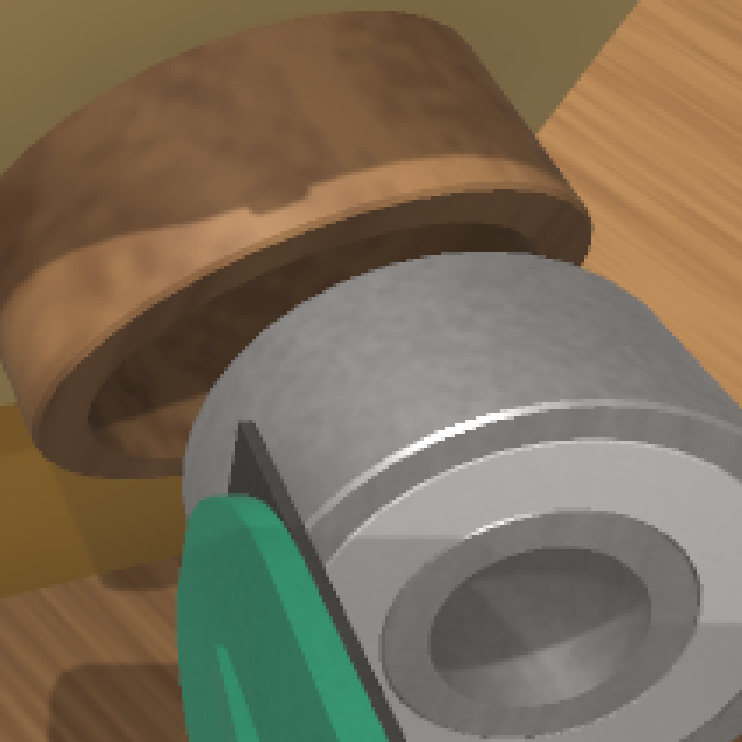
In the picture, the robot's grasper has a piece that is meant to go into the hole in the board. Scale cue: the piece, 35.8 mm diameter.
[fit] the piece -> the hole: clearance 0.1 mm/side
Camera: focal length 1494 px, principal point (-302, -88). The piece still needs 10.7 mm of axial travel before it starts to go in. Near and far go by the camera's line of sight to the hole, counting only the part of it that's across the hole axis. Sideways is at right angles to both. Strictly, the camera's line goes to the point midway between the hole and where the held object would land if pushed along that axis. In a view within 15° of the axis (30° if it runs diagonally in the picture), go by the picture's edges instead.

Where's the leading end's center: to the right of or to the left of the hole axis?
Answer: Right
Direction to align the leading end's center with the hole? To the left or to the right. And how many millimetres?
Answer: Left, 4.1 mm
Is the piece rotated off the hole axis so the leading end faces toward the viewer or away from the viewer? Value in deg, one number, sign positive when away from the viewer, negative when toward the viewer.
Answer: 28
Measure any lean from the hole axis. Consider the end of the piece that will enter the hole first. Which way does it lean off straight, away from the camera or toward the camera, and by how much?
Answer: Away from the camera, 28°
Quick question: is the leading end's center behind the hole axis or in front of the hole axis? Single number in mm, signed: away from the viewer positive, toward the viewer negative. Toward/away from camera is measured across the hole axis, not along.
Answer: -1.1
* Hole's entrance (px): (309, 351)
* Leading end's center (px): (434, 459)
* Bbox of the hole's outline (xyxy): [89, 222, 537, 458]
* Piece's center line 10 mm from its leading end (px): (503, 571)
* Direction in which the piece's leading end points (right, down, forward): [0.00, -0.39, 0.92]
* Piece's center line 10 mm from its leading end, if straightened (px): (516, 603)
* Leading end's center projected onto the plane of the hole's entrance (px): (358, 325)
